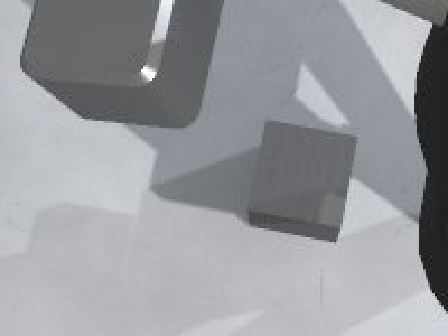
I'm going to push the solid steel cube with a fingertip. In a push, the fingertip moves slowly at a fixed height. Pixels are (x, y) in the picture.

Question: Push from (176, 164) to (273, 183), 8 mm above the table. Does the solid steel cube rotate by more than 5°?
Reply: No.
